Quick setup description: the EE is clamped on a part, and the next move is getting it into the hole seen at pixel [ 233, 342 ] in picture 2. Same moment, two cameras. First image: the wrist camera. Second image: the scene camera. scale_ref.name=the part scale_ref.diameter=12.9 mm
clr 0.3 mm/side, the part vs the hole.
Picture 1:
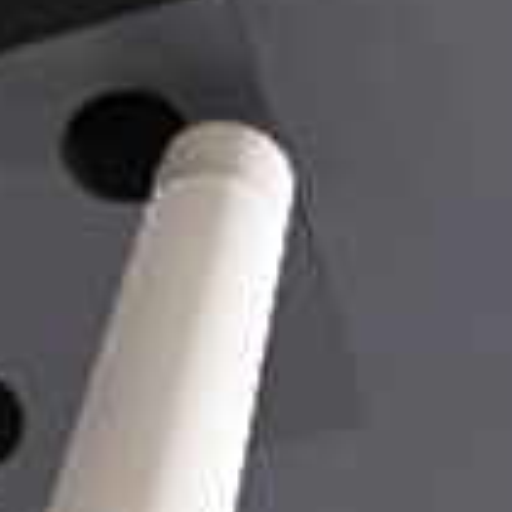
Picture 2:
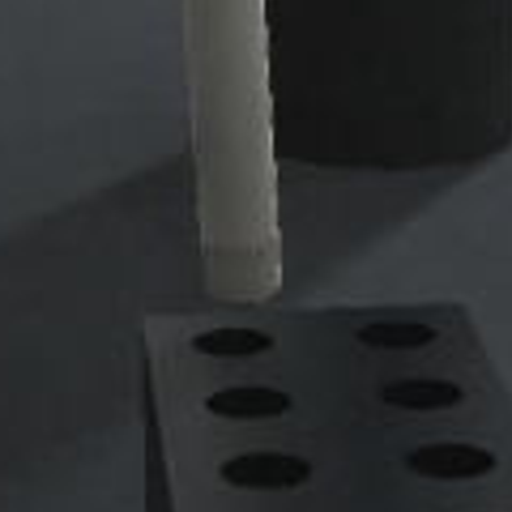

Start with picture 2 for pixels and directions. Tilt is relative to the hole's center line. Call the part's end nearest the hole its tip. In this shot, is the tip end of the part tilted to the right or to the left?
It's tilted to the right.

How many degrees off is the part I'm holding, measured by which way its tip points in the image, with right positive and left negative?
3°

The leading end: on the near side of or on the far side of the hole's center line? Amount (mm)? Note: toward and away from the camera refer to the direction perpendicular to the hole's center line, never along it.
Far side, 9.4 mm

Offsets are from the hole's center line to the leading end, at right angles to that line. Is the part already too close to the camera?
No

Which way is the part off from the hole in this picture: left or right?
right

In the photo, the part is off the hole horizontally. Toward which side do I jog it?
The left side

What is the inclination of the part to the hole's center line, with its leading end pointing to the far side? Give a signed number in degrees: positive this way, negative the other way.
14

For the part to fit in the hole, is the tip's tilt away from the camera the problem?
Yes

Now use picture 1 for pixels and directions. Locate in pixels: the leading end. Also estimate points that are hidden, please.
(227, 174)

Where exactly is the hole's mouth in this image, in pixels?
(126, 146)

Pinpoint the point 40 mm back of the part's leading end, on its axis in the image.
(162, 426)

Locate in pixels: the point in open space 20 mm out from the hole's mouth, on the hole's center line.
(141, 253)

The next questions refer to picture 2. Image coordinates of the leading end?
(243, 287)

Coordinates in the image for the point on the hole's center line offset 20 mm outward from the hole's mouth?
(231, 226)

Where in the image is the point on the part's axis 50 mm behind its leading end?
(224, 22)

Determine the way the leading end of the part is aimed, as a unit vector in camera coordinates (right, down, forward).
[0.03, 0.88, 0.48]

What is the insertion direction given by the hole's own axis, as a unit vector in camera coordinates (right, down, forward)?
[0.00, 0.97, 0.25]

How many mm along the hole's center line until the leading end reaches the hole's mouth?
6.4 mm

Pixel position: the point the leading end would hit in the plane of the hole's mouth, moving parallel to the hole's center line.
(243, 323)

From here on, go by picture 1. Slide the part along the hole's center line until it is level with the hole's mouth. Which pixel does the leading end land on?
(219, 143)
